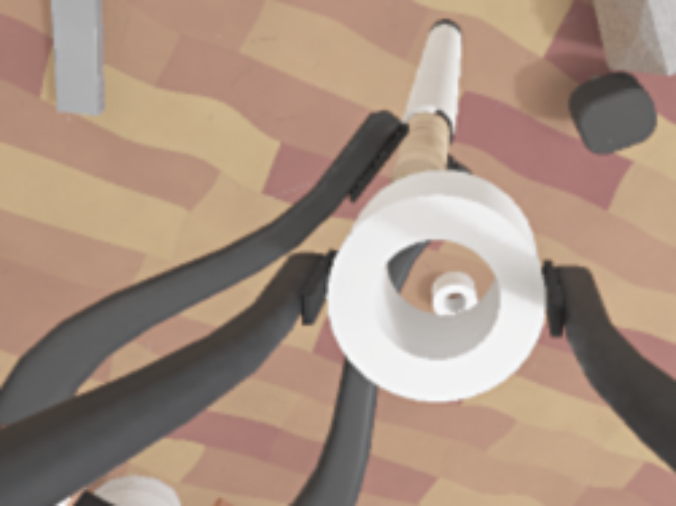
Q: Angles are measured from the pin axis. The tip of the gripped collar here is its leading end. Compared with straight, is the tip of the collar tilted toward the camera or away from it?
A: The tip is tilted 8° away from the camera.
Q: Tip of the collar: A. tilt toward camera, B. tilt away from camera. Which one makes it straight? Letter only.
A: A
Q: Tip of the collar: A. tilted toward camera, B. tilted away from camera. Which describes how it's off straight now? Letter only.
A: B
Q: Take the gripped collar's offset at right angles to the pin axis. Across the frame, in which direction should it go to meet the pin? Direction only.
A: left
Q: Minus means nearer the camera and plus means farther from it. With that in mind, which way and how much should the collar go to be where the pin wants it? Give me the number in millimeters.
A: -10 mm
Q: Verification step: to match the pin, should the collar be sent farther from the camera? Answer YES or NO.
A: NO
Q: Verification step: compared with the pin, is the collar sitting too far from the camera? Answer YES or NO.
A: YES
